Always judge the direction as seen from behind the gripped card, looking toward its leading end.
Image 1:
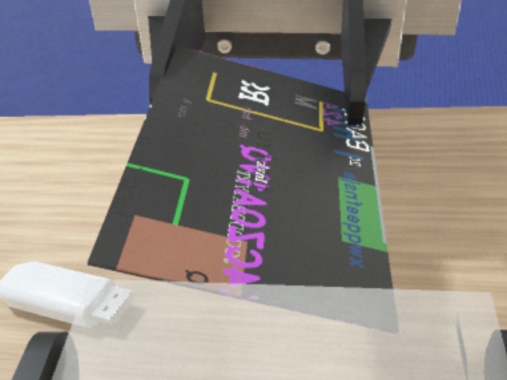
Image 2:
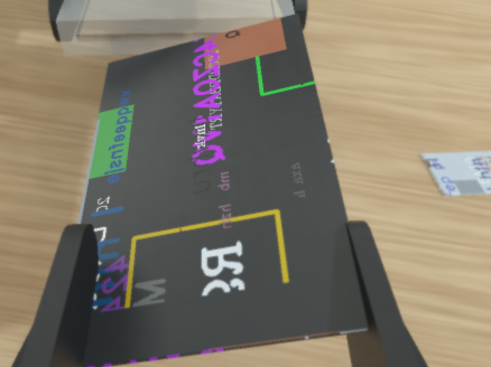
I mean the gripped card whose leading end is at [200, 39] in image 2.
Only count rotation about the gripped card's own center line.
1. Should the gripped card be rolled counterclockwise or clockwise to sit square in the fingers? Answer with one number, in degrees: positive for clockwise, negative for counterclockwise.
+15.8
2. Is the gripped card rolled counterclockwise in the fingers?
yes
